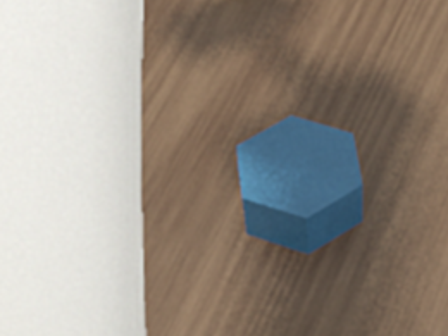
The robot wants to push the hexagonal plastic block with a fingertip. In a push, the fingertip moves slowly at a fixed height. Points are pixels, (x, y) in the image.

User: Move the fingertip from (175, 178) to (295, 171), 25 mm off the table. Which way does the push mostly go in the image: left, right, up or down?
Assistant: right

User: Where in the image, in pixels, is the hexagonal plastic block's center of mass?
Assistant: (299, 183)

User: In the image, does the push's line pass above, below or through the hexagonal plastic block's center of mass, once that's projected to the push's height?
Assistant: Through it

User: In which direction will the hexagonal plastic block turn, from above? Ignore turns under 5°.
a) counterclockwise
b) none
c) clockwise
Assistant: b
